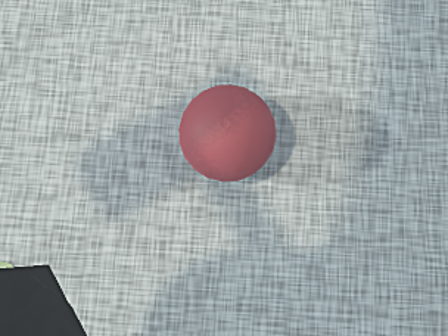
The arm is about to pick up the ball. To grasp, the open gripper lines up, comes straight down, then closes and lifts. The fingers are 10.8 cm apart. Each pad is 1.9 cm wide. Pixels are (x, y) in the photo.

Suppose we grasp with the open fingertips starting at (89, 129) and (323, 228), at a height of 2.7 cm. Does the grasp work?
No
